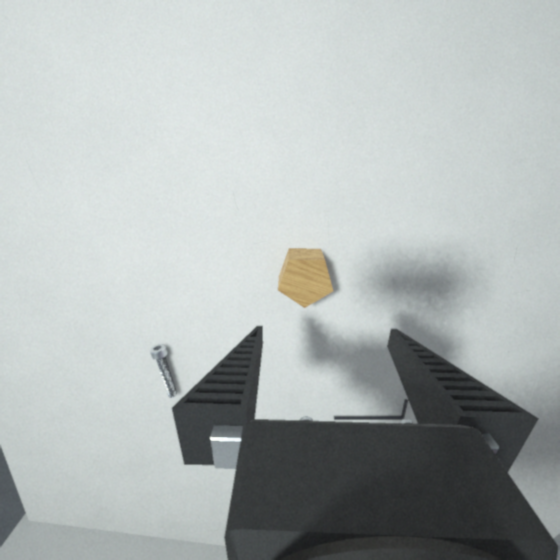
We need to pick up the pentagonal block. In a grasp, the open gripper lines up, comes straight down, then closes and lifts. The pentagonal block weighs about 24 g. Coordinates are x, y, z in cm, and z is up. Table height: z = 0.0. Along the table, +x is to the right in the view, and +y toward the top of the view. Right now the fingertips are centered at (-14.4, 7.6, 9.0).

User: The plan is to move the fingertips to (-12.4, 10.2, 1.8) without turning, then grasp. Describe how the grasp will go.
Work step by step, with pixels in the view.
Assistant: Open fingertips: (293, 255) and (389, 257)
Their height above the table: 1.8 cm
Way in: a finger hits the pentagonal block at (289, 259).
Answer: A finger hits the pentagonal block on the way in.

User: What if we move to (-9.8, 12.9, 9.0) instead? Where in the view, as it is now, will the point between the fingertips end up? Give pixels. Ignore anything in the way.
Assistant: (418, 255)

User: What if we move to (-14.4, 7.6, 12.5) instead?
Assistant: (334, 378)
